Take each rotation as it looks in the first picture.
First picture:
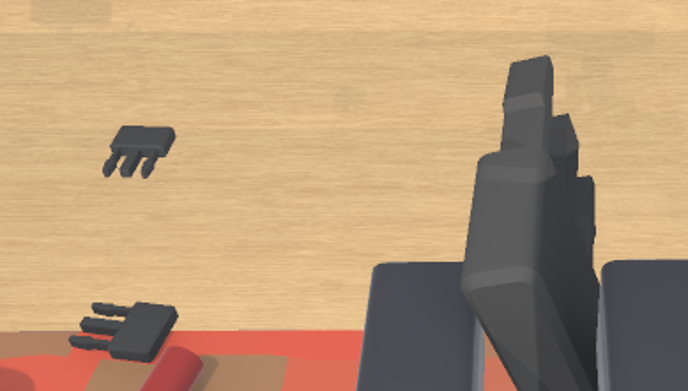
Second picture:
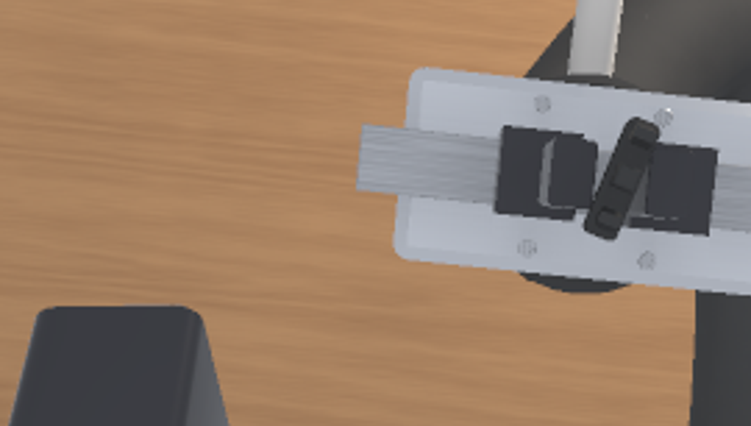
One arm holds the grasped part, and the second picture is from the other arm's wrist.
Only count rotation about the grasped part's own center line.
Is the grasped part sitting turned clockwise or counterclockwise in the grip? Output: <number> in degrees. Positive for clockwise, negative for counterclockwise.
-17
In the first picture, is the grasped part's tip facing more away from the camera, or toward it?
away
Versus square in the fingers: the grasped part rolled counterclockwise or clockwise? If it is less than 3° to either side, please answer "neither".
counterclockwise
